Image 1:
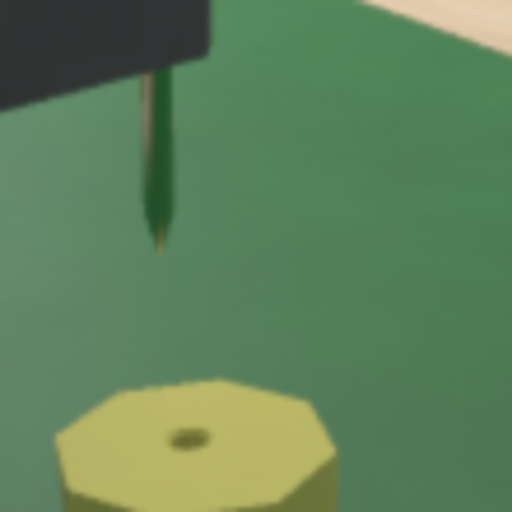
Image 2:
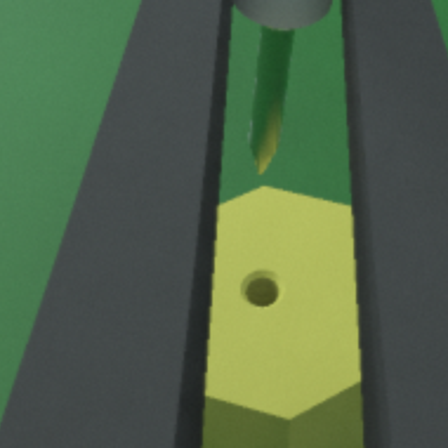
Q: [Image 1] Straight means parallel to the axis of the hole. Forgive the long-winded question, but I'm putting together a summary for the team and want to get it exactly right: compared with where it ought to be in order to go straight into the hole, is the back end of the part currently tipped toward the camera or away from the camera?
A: Toward
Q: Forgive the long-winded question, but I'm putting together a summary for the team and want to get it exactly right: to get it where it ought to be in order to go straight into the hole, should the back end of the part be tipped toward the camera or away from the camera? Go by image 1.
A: Away
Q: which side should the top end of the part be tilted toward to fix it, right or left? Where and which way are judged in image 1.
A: left
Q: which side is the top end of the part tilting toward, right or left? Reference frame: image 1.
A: right
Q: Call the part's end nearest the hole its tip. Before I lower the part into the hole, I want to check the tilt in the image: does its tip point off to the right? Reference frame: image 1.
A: No
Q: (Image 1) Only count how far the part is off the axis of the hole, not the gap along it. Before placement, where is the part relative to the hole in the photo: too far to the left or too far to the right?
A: It's too far to the left.
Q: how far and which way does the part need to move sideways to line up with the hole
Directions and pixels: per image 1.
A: 2 mm right
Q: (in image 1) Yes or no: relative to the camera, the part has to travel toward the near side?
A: No
